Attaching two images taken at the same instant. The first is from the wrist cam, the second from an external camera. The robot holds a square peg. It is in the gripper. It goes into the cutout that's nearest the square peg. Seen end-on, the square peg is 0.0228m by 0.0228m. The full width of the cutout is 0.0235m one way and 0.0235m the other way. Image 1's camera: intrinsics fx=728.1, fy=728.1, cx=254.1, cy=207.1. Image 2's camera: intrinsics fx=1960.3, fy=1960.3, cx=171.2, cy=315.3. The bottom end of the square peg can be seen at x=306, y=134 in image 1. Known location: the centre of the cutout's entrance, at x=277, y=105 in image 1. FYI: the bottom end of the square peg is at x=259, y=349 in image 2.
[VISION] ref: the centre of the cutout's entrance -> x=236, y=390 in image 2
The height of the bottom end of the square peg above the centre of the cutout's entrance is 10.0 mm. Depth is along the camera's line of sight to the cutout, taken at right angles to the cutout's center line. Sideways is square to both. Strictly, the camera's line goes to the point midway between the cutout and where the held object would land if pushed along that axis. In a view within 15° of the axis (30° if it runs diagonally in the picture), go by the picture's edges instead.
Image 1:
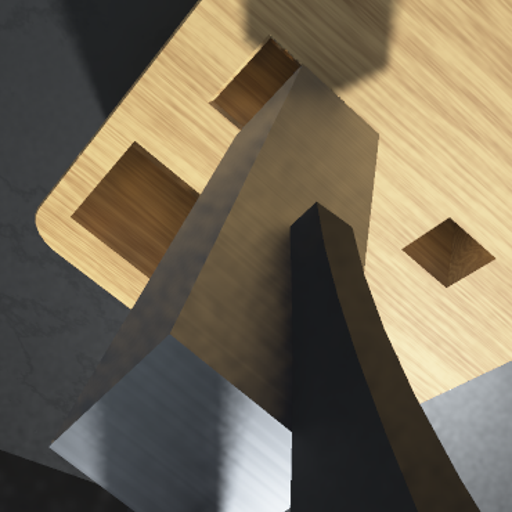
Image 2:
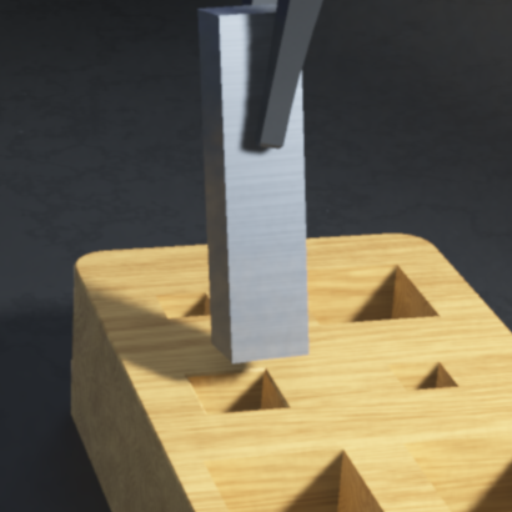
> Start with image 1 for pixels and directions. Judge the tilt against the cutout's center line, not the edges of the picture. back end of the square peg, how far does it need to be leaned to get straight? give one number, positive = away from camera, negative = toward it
+13°
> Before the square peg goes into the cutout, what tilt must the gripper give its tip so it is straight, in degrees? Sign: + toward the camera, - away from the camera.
+13°
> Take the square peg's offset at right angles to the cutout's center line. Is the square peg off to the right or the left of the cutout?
It's off to the right.
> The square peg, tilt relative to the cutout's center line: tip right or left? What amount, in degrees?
1° left
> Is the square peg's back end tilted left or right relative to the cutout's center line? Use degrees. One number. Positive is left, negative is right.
-1
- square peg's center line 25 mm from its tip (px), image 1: x=290, y=180
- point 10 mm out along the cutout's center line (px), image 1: x=265, y=126
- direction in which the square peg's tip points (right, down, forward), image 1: [0.19, -0.44, 0.88]
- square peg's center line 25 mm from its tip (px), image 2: x=256, y=265
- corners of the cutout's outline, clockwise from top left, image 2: x=187, y=374, x=264, y=368, x=287, y=406, x=207, y=413
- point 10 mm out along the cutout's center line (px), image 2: x=238, y=359
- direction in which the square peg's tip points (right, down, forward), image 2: [0.04, 0.97, 0.25]
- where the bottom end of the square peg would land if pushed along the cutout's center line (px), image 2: x=257, y=379
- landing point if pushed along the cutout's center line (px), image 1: x=316, y=112
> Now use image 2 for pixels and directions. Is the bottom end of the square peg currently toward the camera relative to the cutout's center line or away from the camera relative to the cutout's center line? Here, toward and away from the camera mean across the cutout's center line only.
away
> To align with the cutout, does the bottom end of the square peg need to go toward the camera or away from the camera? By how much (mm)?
7.7 mm toward
